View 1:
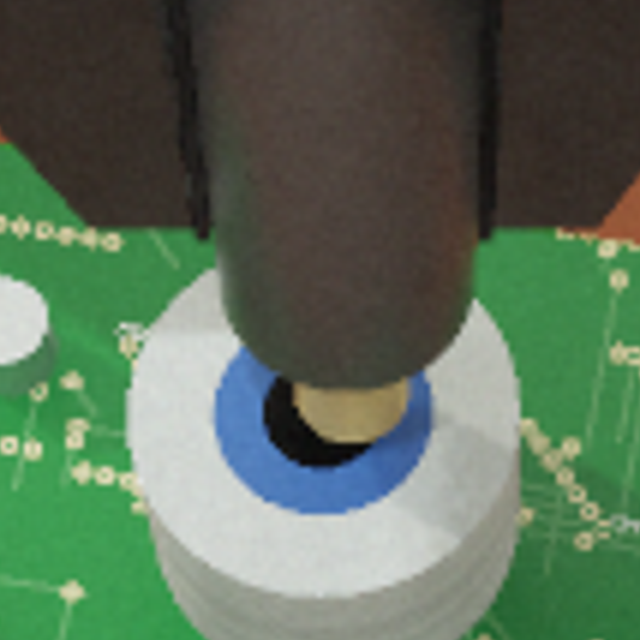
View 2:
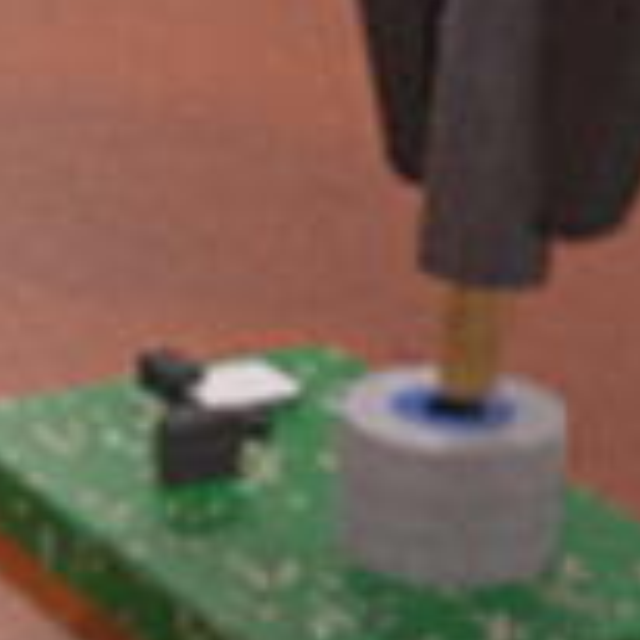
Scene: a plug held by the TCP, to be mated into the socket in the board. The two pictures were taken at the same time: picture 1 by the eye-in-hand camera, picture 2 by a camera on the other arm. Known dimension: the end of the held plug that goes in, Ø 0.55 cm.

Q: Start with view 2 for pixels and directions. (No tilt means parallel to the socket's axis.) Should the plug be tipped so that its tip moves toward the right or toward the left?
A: Its tip should move toward the right.
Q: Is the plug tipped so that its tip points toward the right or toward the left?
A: Its tip points toward the left.
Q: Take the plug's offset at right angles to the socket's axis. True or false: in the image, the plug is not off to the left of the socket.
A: True
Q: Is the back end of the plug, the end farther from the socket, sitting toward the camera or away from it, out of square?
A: Away from it
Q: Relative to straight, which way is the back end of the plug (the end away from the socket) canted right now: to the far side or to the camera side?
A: Far side
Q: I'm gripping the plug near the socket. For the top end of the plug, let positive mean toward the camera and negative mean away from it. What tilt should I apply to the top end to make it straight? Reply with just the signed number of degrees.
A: 2
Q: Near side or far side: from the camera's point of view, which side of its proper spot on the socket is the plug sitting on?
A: Near side
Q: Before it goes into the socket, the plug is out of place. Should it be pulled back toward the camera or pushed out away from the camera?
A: Pushed out
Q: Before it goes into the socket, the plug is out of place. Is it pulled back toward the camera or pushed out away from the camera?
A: Pulled back
